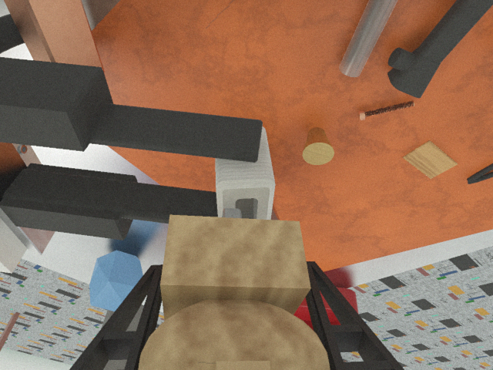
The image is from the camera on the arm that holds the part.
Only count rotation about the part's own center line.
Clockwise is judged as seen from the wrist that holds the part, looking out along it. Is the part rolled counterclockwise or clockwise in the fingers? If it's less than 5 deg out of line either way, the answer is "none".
Clockwise
